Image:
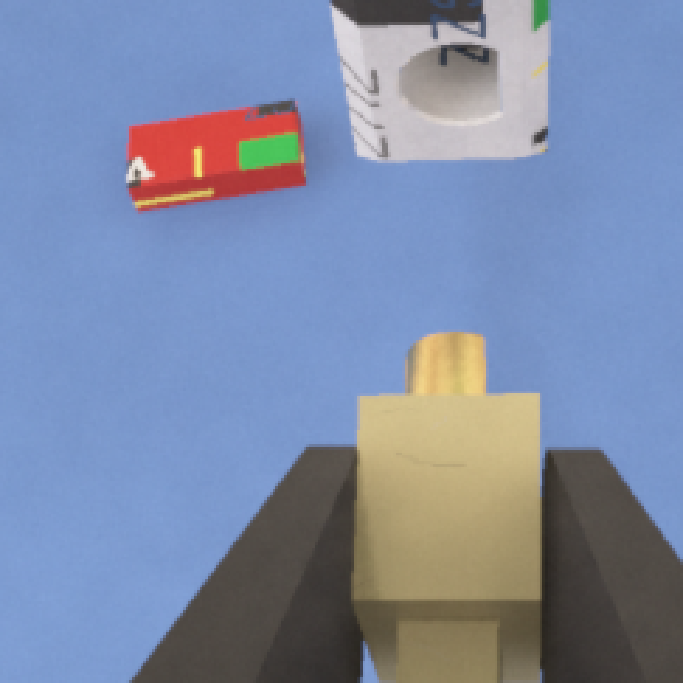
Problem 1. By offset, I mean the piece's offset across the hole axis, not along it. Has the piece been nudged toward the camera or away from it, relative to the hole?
Away from it

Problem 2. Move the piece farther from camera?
No

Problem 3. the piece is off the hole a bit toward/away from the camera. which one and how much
away, 16.2 mm
